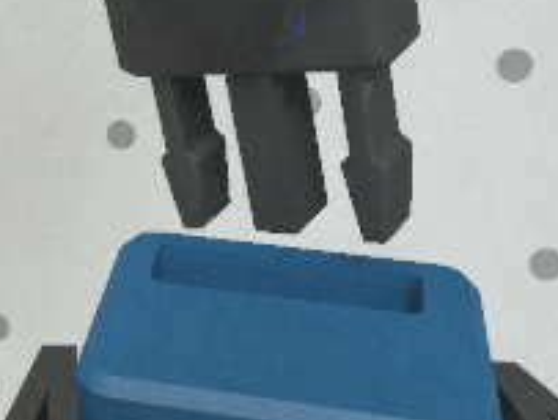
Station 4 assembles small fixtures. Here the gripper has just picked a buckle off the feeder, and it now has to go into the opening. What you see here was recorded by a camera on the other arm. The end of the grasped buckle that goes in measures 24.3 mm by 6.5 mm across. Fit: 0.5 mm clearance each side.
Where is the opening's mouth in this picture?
[285, 277]
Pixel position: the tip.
[292, 220]
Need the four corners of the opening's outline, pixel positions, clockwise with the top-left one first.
[159, 243], [422, 274], [425, 315], [147, 280]
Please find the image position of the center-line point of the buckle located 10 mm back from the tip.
[275, 127]
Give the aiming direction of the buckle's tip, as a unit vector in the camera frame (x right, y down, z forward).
[0.24, 0.90, 0.36]
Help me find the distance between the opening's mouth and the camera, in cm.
11.6 cm
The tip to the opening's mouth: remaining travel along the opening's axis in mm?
3.0 mm
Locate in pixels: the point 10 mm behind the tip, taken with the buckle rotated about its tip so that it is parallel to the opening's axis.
[302, 127]
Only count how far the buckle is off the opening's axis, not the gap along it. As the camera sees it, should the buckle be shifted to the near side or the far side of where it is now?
the near side
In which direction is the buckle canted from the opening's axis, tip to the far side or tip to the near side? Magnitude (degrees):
1° to the near side
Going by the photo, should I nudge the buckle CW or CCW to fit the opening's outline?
Nudge it 23° CCW.
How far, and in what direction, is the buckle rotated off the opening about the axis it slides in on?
23 degrees clockwise
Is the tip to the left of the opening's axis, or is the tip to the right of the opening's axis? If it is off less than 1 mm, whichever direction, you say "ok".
ok
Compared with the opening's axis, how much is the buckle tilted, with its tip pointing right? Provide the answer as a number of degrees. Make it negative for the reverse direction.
15
